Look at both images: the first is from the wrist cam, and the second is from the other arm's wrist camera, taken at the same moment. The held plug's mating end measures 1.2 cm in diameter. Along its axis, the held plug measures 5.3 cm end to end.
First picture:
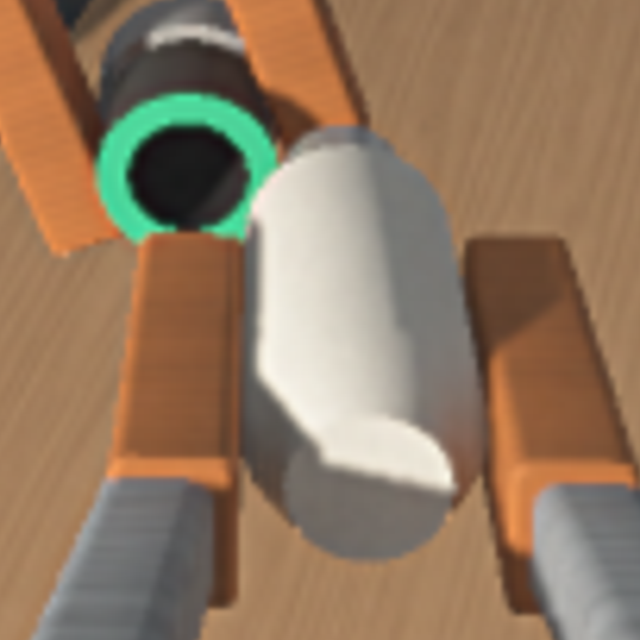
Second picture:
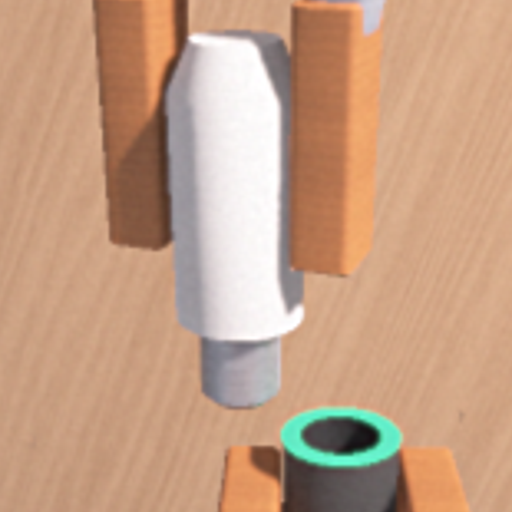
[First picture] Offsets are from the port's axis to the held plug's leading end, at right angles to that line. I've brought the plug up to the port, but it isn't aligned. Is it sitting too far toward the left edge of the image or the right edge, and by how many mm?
The right edge, 15.2 mm
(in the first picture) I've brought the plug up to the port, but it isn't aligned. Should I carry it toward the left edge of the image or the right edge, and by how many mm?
The left edge, 15.2 mm
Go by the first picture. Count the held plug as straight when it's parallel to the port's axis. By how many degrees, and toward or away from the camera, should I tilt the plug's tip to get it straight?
2 degrees, toward the camera.
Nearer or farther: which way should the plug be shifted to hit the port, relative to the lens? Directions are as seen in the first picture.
Farther
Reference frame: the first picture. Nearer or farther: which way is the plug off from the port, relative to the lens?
Nearer
